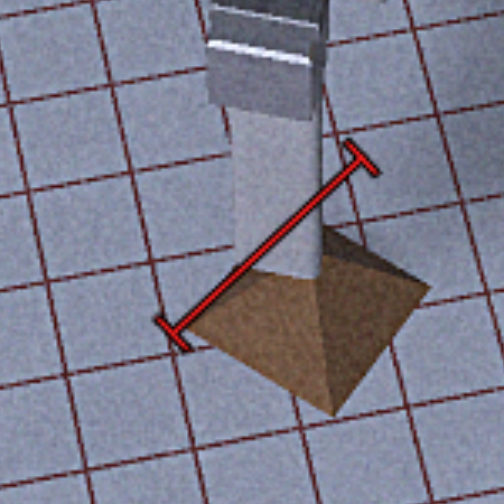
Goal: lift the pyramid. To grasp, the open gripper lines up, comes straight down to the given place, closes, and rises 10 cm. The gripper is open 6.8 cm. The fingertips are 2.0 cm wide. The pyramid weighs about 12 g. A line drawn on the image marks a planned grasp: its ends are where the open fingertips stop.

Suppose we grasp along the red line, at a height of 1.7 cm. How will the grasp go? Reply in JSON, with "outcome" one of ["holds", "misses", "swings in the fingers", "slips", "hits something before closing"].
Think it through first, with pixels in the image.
Open fingertips: [172, 333] and [361, 158]
Way in: clear.
The fingers overlap it by 0.8 cm from their tips.
They meet a corner or a slope.
That's too steep for friction to hold.
Answer: {"outcome": "slips"}
